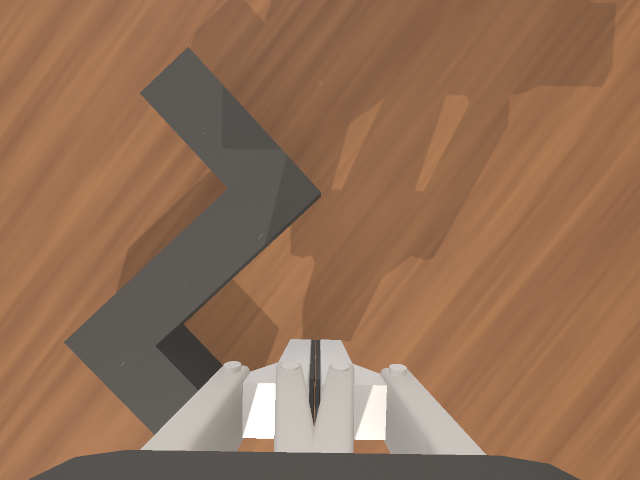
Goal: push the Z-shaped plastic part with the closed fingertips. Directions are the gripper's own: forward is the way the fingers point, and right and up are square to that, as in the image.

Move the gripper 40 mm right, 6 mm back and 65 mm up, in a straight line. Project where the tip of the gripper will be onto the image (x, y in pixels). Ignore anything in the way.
(441, 171)

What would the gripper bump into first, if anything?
Nothing

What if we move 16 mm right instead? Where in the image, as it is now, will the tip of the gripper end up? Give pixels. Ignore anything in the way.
(362, 360)
